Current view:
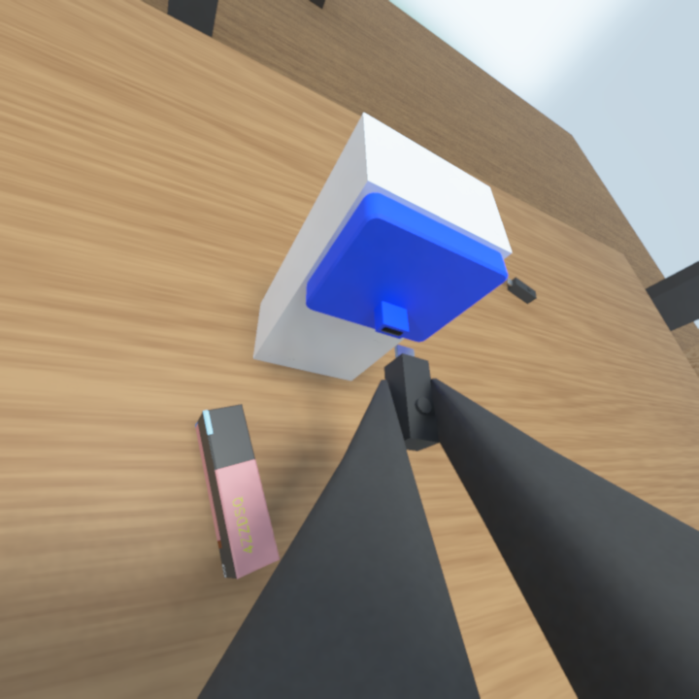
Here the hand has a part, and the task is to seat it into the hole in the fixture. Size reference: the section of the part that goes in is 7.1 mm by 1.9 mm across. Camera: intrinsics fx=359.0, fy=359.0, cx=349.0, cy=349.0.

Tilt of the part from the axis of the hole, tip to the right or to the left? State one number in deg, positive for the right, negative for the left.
0

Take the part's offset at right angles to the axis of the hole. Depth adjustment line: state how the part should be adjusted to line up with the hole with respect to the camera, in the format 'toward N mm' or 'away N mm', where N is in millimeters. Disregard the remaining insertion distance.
toward 1.4 mm

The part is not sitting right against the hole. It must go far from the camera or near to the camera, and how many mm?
Near to the camera, by 1.4 mm.

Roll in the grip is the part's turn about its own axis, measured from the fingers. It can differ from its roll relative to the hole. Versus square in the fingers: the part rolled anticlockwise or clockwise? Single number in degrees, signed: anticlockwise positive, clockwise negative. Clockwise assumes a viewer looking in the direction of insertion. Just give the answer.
-30

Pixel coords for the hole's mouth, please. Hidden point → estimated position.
[392, 331]

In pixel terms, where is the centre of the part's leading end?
[404, 348]

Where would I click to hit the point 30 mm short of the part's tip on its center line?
[413, 434]

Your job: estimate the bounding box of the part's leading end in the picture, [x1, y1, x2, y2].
[394, 344, 414, 351]

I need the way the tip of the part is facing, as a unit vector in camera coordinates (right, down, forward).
[-0.01, -0.86, 0.51]

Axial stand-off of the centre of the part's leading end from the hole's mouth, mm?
6.2 mm

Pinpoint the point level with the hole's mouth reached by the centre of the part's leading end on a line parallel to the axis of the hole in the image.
[402, 332]
